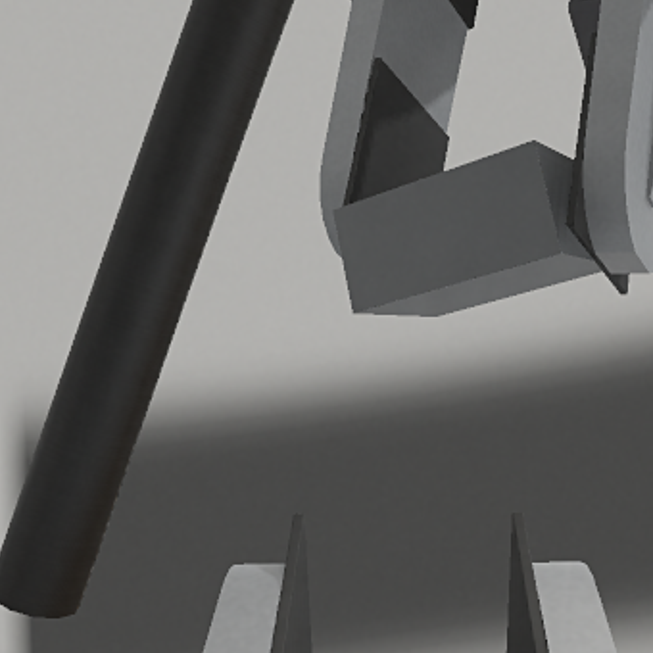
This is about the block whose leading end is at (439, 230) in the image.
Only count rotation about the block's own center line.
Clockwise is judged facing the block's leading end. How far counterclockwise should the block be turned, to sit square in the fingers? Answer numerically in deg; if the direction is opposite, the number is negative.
-15

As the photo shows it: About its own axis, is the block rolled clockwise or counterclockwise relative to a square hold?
counterclockwise

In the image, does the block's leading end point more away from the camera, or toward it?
toward

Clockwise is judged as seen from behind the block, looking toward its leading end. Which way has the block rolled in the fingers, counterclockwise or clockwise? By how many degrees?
clockwise, 15°

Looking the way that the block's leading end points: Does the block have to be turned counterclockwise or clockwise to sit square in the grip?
counterclockwise
